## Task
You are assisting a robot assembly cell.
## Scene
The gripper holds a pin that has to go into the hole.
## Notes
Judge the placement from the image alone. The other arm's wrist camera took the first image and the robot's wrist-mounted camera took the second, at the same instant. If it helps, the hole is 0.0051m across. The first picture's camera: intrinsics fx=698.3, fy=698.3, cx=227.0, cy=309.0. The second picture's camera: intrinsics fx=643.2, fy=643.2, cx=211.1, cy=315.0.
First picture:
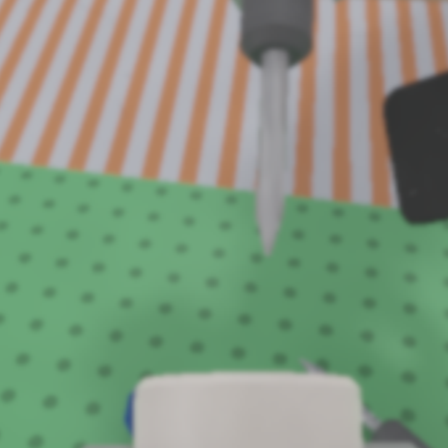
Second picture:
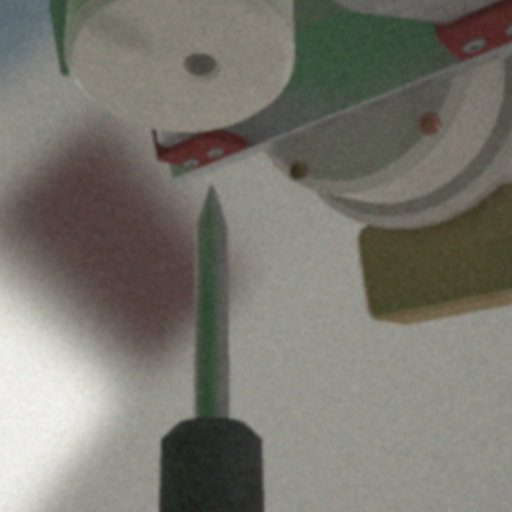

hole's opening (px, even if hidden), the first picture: (265, 380)
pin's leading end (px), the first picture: (267, 256)
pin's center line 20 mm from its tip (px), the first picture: (272, 140)
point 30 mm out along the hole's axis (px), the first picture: (263, 198)
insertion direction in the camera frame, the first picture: [0.00, 0.99, -0.17]
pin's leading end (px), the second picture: (211, 186)
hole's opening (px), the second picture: (199, 68)
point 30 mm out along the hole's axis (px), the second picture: (197, 247)
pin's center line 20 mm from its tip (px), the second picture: (211, 312)
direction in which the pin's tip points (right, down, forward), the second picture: [0.00, -0.93, 0.37]
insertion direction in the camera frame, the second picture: [0.00, -0.95, 0.30]
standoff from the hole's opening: 19.5 mm
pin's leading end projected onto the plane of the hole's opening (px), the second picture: (212, 75)
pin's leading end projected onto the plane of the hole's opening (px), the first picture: (269, 379)
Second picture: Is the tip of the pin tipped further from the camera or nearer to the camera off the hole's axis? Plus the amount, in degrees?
4° further
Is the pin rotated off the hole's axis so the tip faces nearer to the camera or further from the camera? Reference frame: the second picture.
further
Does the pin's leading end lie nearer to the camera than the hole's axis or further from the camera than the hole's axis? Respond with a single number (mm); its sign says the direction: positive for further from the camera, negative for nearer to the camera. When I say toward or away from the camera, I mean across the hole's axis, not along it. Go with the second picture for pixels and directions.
1.6
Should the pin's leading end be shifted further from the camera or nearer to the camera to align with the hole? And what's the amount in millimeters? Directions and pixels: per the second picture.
1.6 mm nearer
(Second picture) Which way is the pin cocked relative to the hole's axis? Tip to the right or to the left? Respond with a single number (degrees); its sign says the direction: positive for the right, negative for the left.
0
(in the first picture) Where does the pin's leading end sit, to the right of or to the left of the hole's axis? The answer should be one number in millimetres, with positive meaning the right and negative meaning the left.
0.6
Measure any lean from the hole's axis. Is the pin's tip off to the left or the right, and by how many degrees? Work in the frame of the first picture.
The left, 3°
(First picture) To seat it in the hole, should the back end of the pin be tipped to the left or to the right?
left
